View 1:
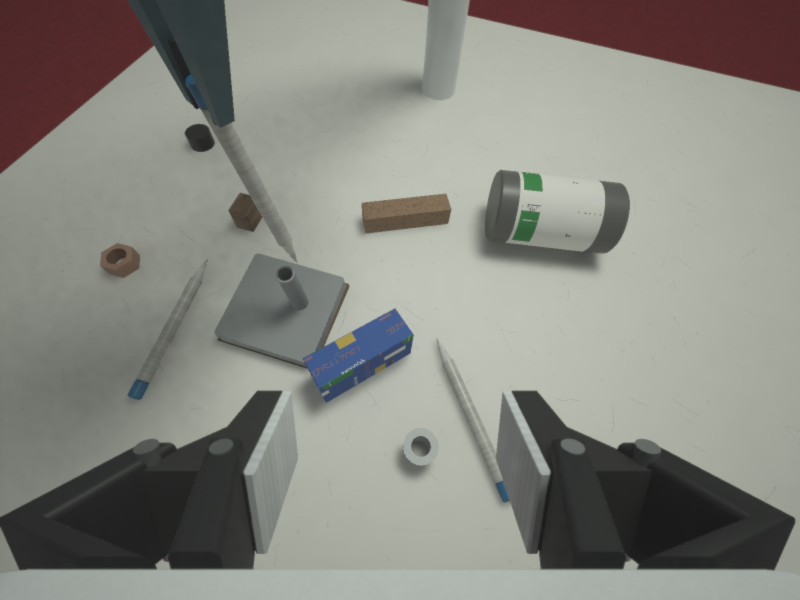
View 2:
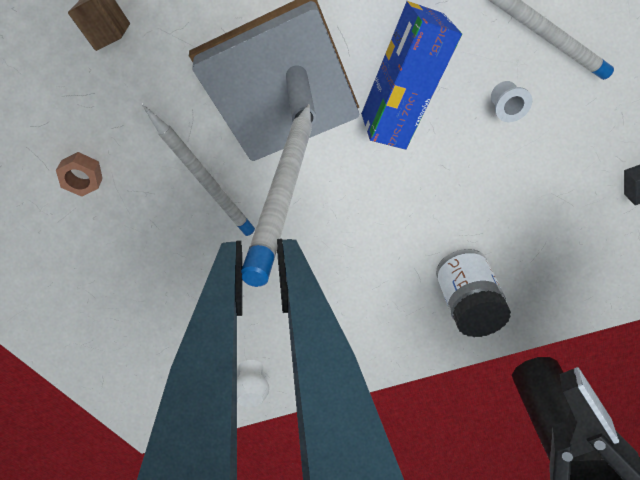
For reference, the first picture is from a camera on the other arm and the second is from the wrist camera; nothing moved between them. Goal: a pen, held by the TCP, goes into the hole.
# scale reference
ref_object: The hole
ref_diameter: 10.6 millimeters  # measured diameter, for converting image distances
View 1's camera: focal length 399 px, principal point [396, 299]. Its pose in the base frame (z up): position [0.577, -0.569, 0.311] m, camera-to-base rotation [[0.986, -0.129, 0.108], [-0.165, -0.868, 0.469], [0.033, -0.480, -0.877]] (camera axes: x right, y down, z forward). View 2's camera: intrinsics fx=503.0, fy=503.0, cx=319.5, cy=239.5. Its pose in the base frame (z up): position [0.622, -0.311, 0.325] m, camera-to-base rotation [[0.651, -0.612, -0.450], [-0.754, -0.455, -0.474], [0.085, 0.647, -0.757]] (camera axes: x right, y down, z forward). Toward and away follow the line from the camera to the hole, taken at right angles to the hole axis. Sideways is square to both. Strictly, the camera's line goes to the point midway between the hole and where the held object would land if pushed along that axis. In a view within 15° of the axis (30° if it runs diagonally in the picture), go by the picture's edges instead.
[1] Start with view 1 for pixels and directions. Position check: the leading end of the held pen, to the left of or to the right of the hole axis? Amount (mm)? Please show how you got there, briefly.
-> Leading end at [297, 262], hole at [285, 274]
Gap along the axis ≈ 4.7 mm
Pushed straight in, it lands at [298, 265]
Its miss has a component of 15.5 px to the right
Scale that way ≈ 1.42 px/mm
Offset = 15.5 / 1.42 = 10.9 mm
Final answer: 10.9 mm right
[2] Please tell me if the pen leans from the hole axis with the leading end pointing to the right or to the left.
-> Right
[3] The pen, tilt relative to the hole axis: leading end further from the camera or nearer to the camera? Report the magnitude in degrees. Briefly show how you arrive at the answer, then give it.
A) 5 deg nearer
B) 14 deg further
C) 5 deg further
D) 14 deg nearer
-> If it were straight, the pen would be seen about 32° from end-on
It's seen about 46° from end-on
Its back end leans 46 - 32 = 14° further from the camera, so its leading end points nearer to the camera
Final answer: D
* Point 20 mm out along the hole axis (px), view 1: [277, 260]
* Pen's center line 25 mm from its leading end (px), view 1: [283, 238]
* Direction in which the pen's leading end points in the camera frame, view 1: [0.15, 0.57, 0.81]
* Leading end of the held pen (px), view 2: [308, 104]
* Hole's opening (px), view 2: [304, 118]
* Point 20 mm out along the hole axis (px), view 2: [307, 138]
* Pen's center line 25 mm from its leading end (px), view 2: [301, 128]
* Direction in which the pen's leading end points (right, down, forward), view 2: [0.13, -0.67, 0.73]
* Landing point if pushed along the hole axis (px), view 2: [307, 100]
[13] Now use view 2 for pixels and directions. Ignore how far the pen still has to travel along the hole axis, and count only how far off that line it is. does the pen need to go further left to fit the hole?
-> yes
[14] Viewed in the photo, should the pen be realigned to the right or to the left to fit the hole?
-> Left
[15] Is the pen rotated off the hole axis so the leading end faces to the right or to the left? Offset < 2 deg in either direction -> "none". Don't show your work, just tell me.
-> Right
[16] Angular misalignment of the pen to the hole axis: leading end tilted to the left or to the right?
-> Right
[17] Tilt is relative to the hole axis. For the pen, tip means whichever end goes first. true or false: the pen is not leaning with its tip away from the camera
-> false
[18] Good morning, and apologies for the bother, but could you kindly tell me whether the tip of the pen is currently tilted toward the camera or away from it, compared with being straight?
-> Away
